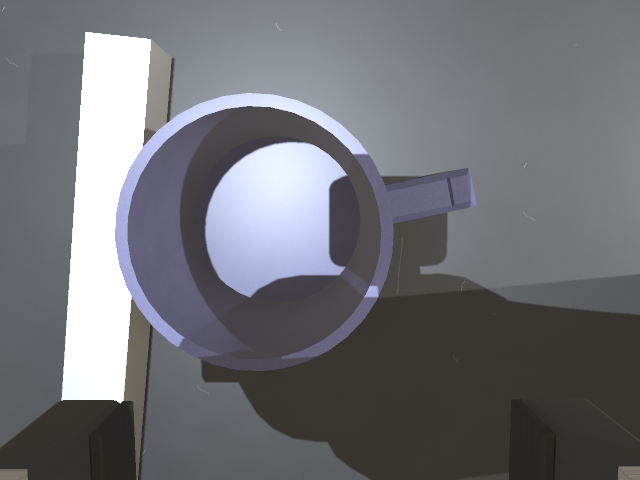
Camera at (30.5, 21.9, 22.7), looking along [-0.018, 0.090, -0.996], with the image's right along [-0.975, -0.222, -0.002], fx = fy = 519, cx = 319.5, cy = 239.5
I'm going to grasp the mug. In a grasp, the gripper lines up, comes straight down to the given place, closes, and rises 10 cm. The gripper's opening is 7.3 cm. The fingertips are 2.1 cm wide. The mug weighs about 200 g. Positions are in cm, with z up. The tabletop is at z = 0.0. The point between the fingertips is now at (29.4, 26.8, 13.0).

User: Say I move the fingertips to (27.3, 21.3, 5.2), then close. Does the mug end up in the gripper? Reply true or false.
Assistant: true

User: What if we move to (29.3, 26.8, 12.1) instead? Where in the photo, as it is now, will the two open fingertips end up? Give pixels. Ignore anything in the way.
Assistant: (153, 431) and (495, 429)

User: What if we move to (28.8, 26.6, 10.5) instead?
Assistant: (196, 399) and (496, 398)

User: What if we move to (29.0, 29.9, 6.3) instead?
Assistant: (199, 441) and (421, 440)
